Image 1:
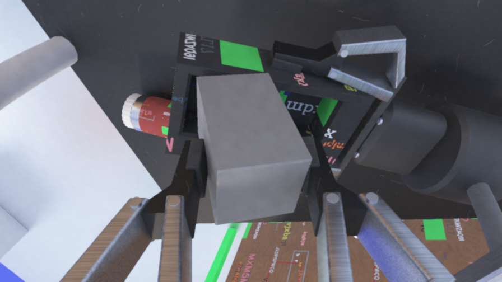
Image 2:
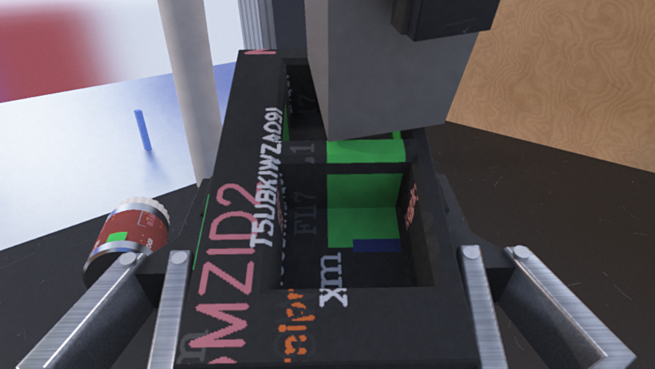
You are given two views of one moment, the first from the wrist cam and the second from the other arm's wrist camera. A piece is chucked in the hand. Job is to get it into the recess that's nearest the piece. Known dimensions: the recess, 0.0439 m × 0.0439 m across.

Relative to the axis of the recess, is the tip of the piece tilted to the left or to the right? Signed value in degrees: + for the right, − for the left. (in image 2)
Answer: -1
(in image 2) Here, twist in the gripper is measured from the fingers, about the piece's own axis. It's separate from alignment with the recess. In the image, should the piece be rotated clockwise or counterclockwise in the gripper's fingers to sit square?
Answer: counterclockwise
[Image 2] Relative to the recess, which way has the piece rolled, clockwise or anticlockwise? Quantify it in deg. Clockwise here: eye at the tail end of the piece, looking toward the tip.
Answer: Anticlockwise, 10°
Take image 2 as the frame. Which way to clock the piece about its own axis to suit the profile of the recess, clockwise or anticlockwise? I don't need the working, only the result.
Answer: Clockwise
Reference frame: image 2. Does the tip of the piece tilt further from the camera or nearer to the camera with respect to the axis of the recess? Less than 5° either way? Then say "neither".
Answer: Further
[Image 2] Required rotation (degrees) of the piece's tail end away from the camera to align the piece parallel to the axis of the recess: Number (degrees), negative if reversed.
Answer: 8
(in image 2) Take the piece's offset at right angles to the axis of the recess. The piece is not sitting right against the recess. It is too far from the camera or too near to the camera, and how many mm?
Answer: Too near to the camera, by 2.0 mm.
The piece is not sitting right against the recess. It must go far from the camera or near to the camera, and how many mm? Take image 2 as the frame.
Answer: Far from the camera, by 2.0 mm.
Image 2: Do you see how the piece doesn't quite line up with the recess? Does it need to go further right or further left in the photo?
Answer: It needs to go further left.
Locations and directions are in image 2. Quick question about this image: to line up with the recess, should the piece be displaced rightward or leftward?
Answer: It should be displaced leftward.
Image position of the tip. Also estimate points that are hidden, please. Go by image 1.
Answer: (231, 103)
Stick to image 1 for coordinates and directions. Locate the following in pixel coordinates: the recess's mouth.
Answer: (221, 112)
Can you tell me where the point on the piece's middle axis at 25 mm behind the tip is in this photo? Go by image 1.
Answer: (240, 131)
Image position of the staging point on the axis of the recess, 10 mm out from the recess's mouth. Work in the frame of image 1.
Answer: (222, 122)
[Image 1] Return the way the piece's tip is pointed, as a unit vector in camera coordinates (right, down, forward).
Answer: [-0.24, -0.69, 0.68]
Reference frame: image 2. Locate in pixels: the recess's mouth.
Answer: (341, 94)
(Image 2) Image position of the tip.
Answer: (372, 90)
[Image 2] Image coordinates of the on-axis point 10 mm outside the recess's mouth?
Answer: (341, 72)
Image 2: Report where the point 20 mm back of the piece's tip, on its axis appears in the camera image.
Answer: (377, 46)
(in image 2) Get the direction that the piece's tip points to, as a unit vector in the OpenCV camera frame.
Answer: [0.00, 0.51, 0.86]
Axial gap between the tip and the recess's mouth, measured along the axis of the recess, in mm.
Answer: 4.1 mm
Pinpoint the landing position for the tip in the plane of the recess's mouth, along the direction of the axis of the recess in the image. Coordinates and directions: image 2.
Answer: (371, 99)
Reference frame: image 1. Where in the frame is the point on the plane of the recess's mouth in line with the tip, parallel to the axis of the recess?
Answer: (230, 99)
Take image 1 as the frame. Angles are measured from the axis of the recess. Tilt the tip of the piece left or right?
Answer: Right
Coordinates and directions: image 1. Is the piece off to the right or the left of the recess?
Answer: It's off to the right.
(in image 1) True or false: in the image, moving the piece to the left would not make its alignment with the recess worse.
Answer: True
